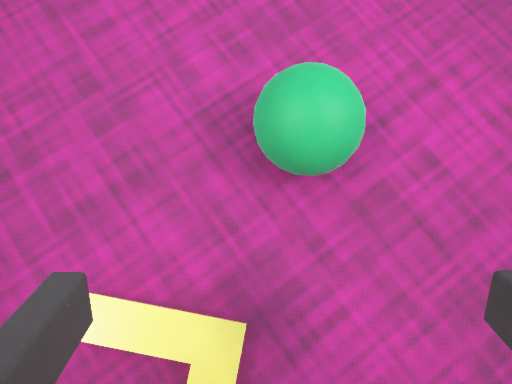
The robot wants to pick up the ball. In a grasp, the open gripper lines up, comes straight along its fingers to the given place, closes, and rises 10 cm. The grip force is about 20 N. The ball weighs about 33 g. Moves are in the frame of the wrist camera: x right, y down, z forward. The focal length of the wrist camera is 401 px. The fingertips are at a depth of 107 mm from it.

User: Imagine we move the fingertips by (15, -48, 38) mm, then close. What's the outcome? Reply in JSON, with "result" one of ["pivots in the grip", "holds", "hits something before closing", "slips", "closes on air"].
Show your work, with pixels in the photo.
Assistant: Open fingertips: (175, 137) and (468, 137)
Their height above the table: 45 mm
Way in: clear.
Between the pads: nothing. They close 4 mm short of it.
Answer: {"result": "closes on air"}

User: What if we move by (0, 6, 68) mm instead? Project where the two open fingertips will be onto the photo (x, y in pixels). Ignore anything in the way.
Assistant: (155, 269) and (397, 268)

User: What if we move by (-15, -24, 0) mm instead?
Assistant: (33, 205) and (430, 205)

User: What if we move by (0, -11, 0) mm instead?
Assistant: (90, 254) and (486, 252)

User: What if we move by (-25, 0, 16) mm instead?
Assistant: (30, 283) and (374, 282)

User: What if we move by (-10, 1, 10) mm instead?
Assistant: (69, 292) and (431, 290)
